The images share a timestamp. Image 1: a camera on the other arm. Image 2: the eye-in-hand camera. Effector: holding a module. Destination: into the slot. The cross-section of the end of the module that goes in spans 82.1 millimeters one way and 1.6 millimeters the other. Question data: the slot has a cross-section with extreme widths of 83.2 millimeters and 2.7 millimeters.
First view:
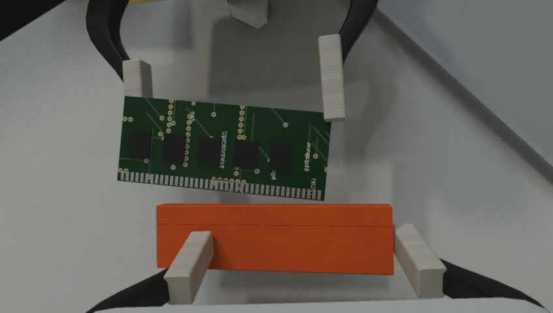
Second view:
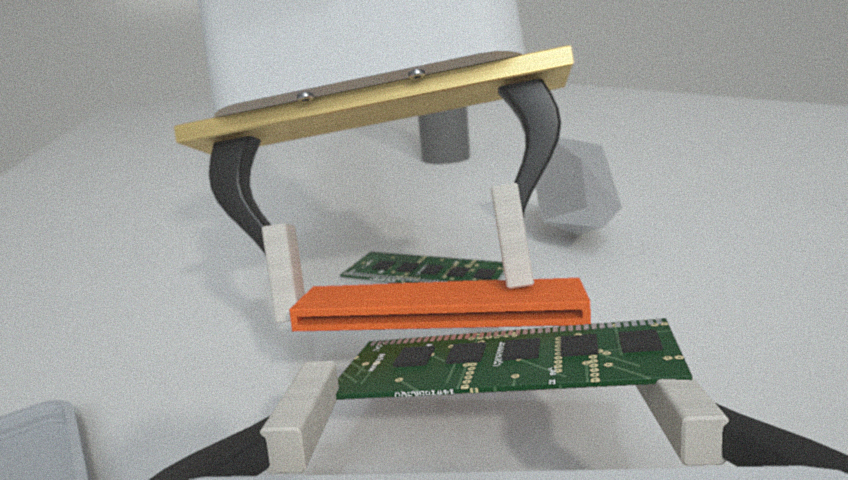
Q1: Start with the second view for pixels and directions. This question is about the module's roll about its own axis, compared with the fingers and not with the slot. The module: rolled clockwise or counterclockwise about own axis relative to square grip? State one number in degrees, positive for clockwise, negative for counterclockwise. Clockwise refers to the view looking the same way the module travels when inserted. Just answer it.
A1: -5.9
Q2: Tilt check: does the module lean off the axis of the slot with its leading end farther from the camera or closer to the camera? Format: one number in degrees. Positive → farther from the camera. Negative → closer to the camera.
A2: -0.9
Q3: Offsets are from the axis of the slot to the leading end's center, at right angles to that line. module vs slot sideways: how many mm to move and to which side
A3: 20.9 mm, left
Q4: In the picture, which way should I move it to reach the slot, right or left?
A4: left
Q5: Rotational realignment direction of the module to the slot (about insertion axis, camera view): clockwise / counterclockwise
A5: clockwise
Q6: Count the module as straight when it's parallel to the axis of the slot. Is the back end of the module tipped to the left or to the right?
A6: left
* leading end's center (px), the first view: (219, 190)
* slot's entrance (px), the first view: (269, 204)
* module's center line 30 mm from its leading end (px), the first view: (226, 114)
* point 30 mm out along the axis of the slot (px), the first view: (268, 124)
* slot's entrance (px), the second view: (435, 317)
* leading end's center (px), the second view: (507, 332)
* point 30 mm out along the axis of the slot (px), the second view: (421, 361)
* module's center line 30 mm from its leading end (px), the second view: (495, 381)
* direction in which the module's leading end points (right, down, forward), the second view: [0.24, -0.22, 0.95]
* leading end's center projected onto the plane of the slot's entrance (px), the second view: (507, 326)
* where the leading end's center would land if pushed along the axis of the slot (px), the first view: (219, 203)
